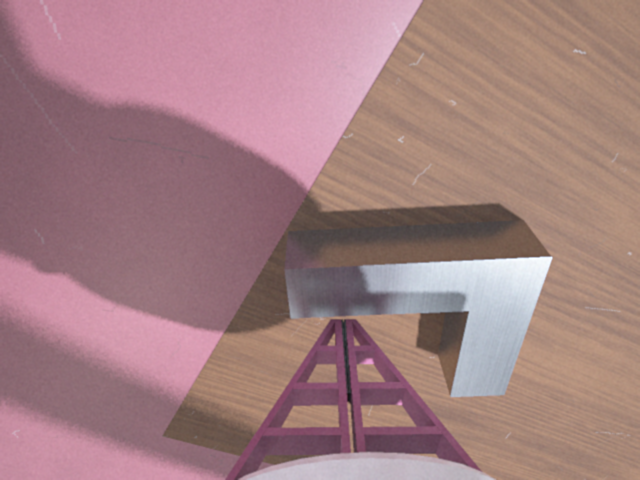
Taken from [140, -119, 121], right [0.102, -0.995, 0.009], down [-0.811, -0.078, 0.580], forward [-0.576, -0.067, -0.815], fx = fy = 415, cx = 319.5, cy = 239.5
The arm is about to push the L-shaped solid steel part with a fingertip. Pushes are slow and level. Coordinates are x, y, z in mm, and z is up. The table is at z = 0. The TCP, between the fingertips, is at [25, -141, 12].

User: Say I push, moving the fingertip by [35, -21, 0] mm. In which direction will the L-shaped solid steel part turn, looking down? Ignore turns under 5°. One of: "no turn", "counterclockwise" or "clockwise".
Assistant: clockwise

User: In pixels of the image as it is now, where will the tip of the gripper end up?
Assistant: [419, 256]

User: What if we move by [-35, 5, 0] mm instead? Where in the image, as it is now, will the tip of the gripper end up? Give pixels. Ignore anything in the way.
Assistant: [320, 380]

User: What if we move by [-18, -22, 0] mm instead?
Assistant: [390, 359]
